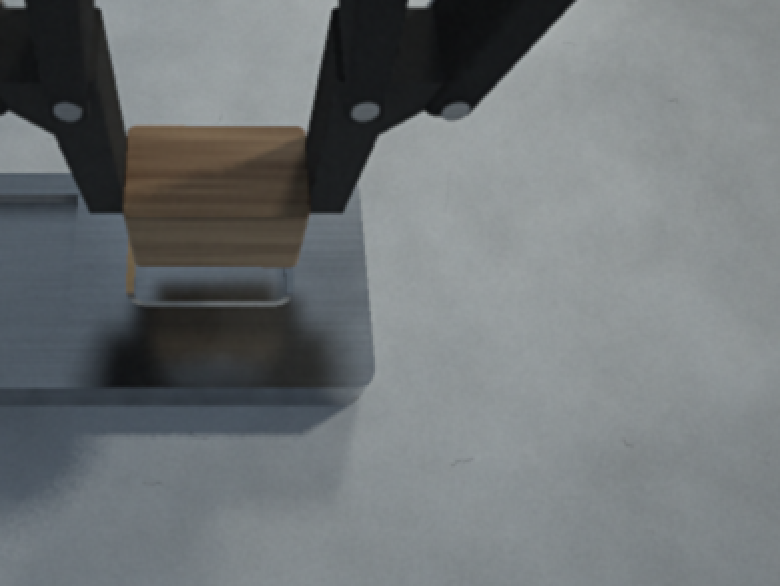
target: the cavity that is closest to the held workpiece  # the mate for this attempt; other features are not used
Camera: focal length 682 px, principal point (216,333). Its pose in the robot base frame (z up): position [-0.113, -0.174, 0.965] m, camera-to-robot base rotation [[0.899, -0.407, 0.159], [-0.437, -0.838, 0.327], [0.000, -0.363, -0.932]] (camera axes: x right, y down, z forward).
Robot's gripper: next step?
Move the held workpiece 2 mm to the left and 4 mm further from the camera. Then guide it straight in.

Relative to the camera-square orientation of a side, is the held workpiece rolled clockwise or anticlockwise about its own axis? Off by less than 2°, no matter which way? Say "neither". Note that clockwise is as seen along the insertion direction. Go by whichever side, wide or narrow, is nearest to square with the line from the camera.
neither

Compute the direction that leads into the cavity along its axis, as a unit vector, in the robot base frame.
[0.00, 0.00, -1.00]

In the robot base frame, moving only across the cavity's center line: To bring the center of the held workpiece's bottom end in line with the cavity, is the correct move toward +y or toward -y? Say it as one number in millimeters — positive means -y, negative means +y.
-4

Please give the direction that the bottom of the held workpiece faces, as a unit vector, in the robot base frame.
[0.00, 0.00, -1.00]

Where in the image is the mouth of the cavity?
(210,255)

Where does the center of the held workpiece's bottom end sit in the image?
(216,224)

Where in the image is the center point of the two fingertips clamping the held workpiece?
(216,181)

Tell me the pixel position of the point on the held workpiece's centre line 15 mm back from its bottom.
(216,190)

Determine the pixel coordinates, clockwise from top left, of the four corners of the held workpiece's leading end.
(139,184), (292,185), (296,266), (135,266)

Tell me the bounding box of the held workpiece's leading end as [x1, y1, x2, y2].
[135, 184, 296, 266]

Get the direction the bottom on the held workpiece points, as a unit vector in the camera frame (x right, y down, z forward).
[-0.01, 0.36, 0.93]

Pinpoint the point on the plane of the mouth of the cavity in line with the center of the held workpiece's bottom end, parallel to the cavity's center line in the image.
(216,267)
